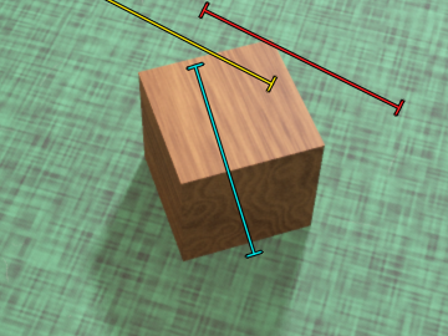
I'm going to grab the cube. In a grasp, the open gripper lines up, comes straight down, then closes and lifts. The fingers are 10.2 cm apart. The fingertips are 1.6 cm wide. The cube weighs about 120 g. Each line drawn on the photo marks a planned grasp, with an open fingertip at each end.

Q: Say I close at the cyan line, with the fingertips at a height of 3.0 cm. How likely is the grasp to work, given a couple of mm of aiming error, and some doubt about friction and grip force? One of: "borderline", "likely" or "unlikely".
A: likely
